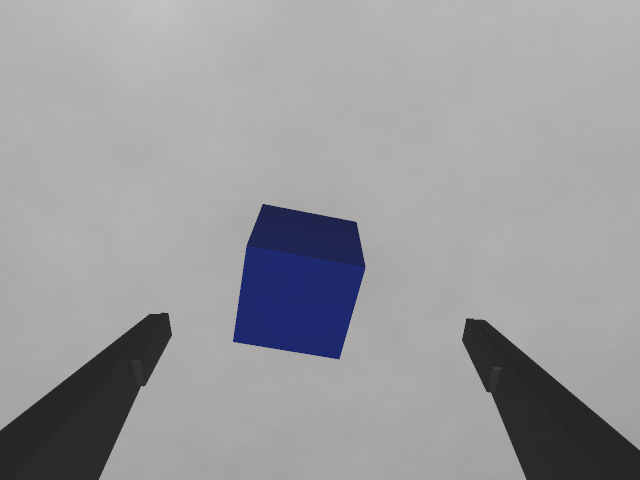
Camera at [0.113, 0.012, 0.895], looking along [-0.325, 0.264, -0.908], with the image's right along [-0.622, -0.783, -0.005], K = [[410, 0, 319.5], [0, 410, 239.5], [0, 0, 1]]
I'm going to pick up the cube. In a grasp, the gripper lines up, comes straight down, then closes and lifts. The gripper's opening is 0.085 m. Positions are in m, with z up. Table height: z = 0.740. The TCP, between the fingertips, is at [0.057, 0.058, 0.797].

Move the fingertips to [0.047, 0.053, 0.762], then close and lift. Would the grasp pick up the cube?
Yes.

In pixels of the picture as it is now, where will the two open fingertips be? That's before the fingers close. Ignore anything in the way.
[230, 275] and [457, 279]

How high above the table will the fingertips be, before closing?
0.022 m

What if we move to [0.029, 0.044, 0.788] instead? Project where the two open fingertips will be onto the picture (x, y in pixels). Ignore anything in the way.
[274, 340] and [536, 345]

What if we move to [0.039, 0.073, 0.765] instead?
[208, 322] and [428, 325]

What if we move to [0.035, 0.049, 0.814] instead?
[234, 397] and [555, 402]

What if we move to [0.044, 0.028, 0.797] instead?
[277, 298] and [579, 304]
